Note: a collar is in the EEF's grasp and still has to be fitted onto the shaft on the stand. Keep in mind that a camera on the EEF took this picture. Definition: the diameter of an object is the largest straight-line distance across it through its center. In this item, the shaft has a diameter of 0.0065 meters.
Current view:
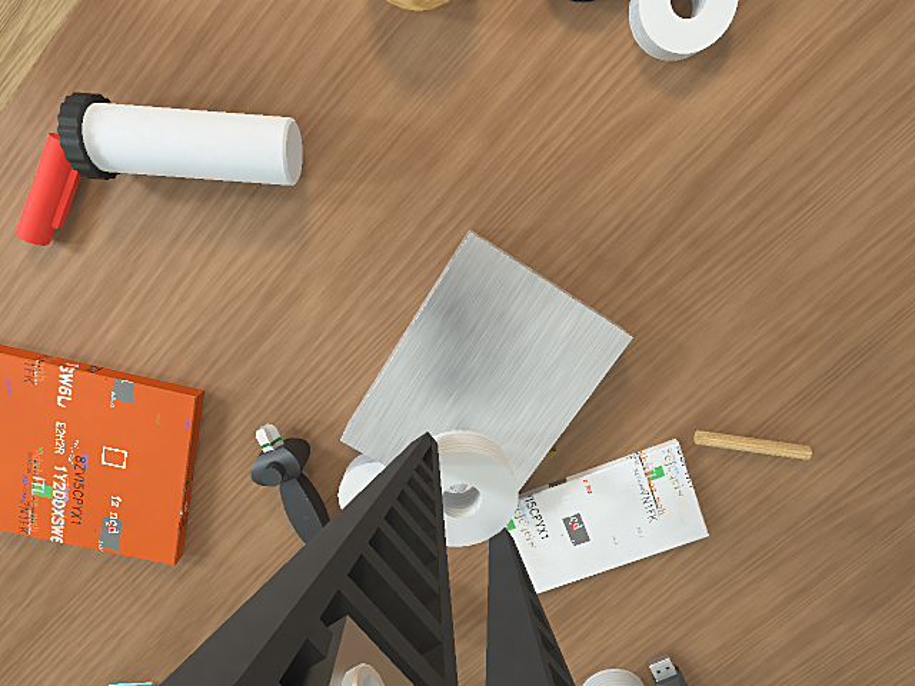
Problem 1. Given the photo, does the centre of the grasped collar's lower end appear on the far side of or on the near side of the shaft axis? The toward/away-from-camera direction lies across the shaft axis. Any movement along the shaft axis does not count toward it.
near side

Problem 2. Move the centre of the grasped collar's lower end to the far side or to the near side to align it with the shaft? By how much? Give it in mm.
far side, 11.3 mm

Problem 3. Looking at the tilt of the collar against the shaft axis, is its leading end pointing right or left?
left

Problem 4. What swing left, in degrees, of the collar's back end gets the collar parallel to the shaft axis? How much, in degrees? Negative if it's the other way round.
5

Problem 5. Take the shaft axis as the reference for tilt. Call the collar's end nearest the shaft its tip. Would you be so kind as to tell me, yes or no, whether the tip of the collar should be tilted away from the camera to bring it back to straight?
Yes

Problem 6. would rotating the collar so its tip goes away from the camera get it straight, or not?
yes

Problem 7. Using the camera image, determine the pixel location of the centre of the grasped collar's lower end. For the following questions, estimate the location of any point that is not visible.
(457, 477)

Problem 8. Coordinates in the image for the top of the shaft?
(458, 485)

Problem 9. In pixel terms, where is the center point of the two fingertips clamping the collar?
(464, 491)

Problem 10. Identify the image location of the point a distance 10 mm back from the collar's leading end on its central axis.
(460, 496)

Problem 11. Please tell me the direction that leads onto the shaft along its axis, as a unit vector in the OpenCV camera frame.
[0.00, -0.27, 0.96]

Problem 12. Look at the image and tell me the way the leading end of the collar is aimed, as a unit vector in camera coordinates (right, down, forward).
[-0.09, -0.39, 0.92]

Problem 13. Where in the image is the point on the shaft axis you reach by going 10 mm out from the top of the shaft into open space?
(458, 499)

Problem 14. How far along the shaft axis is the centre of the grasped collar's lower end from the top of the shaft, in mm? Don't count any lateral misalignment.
14.0 mm

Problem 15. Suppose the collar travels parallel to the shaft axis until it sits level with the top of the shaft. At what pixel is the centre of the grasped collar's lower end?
(457, 457)

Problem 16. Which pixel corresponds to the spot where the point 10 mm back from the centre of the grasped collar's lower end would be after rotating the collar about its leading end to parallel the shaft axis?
(457, 492)
